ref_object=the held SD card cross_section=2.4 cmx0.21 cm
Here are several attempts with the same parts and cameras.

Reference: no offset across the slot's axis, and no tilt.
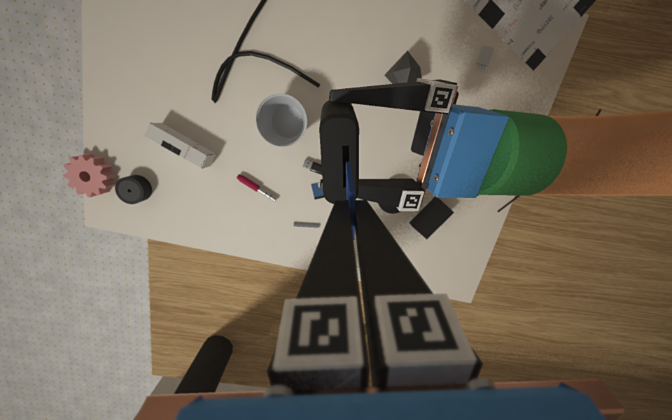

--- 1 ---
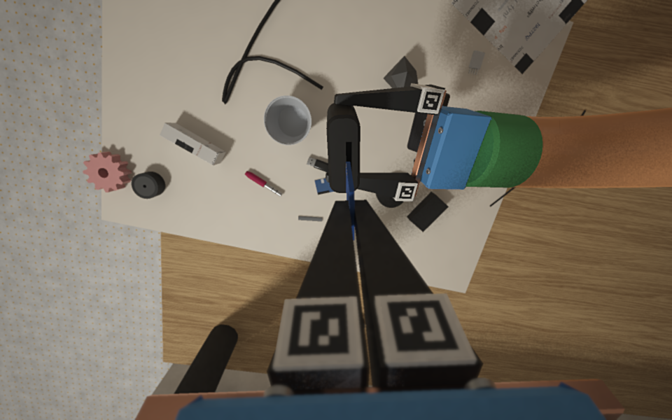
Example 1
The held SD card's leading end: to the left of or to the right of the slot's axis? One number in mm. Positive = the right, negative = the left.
-2.4

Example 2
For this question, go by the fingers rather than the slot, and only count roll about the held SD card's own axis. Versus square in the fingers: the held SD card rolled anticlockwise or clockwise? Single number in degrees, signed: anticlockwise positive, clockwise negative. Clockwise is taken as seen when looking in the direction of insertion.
0.0

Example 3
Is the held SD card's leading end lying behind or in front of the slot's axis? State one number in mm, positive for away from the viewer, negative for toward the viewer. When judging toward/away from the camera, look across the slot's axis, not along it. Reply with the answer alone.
-7.1

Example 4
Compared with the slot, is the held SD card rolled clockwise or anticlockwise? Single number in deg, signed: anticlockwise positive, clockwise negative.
0.0

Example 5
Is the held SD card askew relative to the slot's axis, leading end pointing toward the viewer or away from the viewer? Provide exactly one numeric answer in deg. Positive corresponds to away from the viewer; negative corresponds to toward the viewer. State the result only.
0.0
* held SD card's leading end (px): (348, 183)
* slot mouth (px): (349, 160)

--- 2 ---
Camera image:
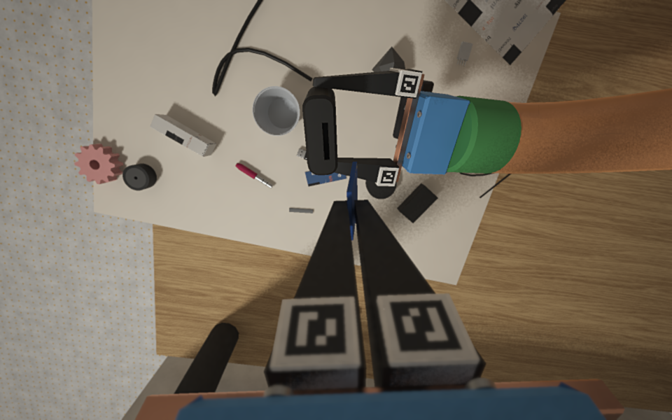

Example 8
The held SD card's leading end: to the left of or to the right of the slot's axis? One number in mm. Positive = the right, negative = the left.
+15.6

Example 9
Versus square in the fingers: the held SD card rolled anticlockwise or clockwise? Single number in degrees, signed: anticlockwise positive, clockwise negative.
+1.2

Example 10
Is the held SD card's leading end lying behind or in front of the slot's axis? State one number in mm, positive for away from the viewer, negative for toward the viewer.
+4.1

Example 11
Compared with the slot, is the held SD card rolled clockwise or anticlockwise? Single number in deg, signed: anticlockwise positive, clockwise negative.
+1.0
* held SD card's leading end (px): (355, 183)
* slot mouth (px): (326, 142)

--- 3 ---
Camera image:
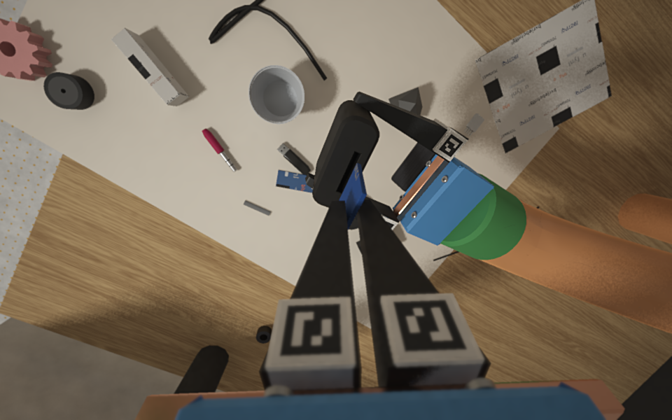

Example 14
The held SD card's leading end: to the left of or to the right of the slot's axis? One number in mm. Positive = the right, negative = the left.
-0.2

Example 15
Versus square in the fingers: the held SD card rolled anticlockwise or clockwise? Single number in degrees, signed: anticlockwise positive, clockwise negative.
-24.5

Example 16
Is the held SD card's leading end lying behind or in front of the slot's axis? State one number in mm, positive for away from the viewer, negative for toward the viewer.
+0.4

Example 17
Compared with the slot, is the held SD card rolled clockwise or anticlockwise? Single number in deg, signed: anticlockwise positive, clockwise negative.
0.0

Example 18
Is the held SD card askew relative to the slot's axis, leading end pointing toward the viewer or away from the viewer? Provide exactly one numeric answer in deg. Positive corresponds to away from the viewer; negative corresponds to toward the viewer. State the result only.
+0.2
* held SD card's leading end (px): (349, 183)
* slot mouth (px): (348, 173)

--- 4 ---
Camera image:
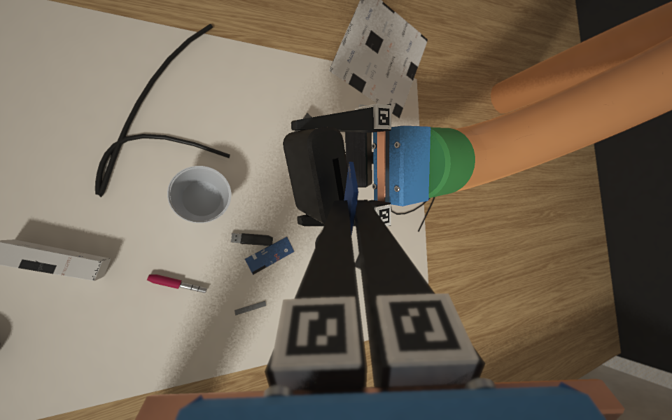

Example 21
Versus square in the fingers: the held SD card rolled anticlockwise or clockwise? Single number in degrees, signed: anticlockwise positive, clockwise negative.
-7.6

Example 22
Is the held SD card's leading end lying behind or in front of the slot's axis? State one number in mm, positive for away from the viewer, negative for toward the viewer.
-2.0

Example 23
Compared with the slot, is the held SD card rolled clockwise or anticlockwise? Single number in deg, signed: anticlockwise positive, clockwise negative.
-11.5

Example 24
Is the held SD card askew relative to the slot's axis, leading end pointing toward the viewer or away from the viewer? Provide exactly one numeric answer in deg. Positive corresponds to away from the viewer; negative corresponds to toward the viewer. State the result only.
+21.2
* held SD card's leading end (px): (348, 183)
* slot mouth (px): (339, 181)

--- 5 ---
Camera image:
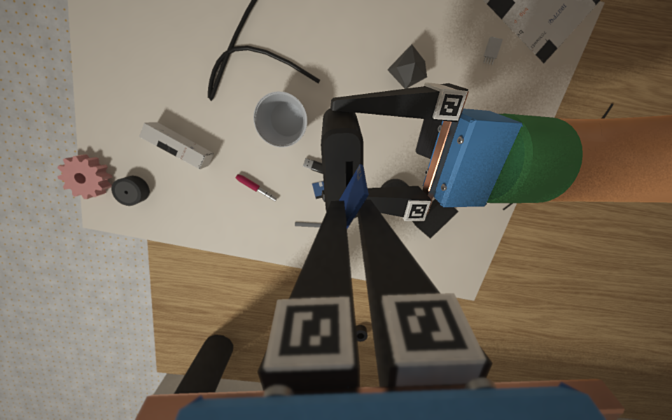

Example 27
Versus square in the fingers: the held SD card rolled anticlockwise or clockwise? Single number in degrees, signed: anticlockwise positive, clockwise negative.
-28.3

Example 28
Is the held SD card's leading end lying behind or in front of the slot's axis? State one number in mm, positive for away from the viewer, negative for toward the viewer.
-3.7

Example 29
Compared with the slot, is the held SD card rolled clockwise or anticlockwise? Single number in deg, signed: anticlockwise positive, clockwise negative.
-28.8

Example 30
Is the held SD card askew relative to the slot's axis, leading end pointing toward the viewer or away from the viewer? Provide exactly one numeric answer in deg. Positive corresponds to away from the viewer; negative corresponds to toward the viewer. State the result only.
+3.8
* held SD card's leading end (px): (350, 184)
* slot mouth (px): (349, 183)
